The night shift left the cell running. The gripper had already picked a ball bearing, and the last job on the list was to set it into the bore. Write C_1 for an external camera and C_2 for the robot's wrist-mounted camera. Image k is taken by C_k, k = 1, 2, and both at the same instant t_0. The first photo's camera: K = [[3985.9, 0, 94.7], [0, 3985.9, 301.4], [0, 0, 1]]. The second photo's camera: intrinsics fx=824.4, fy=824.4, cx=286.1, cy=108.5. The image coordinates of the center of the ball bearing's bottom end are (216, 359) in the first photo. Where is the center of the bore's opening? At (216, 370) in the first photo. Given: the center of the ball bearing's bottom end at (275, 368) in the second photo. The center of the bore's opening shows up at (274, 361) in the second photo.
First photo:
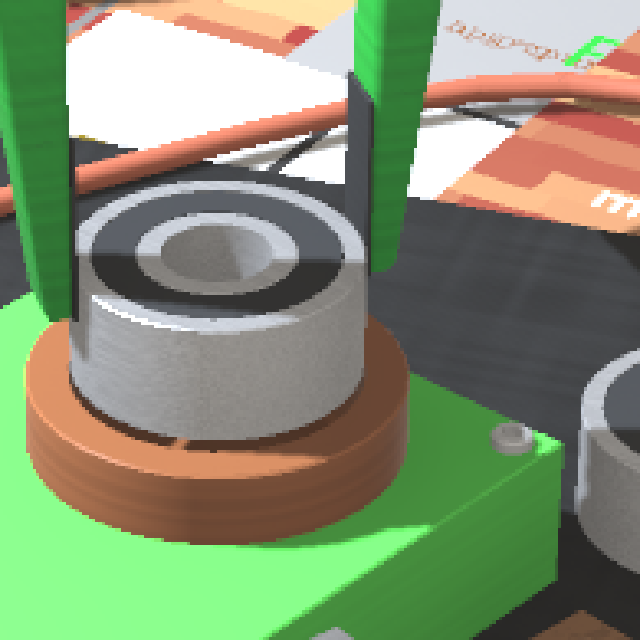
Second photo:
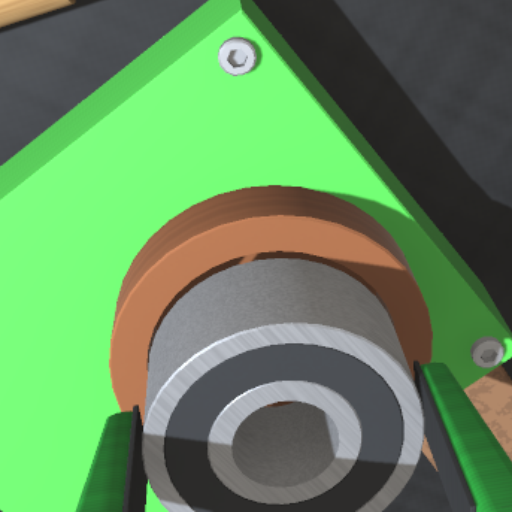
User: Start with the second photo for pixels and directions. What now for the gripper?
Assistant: It's lined up and straight, so push it straight in.
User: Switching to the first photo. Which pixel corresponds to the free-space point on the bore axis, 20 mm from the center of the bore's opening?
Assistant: (217, 254)
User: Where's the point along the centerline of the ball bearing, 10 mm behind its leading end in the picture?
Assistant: (216, 302)
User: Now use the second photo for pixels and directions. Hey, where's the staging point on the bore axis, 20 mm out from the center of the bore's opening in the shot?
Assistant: (285, 443)
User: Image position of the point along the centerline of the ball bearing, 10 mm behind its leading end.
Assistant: (280, 407)
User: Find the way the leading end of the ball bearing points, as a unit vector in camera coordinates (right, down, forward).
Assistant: [-0.10, -0.35, 0.93]
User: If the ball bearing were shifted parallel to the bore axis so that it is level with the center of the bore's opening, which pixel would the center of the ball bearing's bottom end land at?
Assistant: (274, 361)
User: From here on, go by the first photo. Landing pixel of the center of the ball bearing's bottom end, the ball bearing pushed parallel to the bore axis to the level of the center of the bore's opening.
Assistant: (216, 370)
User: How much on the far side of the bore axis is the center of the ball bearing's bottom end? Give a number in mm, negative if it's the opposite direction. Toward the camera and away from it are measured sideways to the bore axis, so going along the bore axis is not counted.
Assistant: 0
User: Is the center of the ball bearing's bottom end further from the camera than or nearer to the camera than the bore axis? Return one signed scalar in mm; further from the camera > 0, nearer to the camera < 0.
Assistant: 0
